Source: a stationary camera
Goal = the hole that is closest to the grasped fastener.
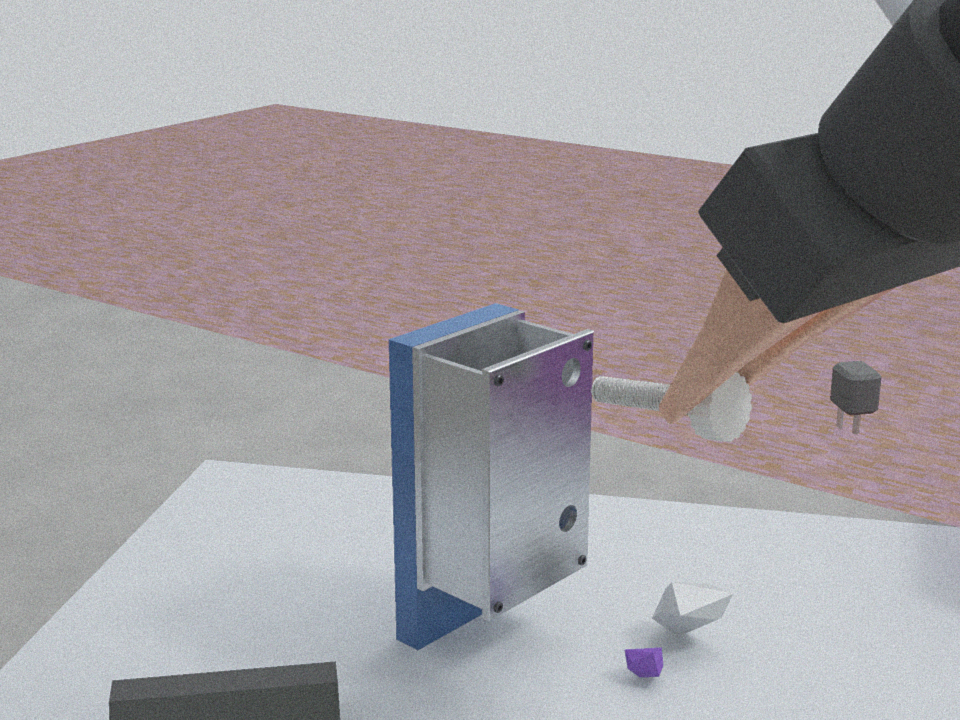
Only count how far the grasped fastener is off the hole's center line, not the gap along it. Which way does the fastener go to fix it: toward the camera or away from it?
Away from the camera, 4.6 mm.
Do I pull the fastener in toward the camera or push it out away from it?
Push it out away from the camera, 4.6 mm.
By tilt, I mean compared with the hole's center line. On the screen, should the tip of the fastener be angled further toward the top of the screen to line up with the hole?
Yes
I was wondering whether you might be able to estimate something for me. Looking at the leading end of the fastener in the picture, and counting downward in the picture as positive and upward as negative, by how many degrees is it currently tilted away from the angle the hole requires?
+7.0°
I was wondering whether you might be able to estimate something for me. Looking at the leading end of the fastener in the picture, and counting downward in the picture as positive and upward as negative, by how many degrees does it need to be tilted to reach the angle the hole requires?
-7.0°
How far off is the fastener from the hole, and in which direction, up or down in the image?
3.4 mm down
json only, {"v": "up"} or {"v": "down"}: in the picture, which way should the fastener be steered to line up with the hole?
{"v": "up"}
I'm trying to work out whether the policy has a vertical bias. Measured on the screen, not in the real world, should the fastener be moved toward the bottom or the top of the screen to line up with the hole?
Top
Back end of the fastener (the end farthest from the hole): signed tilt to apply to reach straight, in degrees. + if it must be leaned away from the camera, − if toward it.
6.6°
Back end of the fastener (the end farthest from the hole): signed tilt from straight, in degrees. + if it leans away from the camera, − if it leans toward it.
-6.6°
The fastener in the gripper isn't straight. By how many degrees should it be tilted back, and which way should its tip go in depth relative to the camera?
6.6°, tip toward the camera
